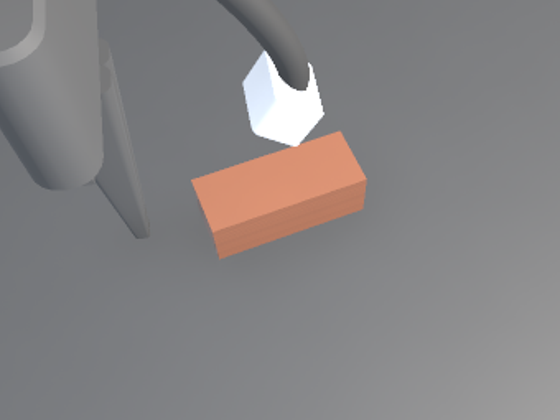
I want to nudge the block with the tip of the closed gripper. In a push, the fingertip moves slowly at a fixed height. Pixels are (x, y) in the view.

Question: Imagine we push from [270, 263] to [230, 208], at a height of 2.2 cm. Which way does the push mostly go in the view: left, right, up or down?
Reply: up

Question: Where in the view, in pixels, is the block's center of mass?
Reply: [279, 195]

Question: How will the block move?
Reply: It slides, and turns clockwise by about 20° (seen from above).
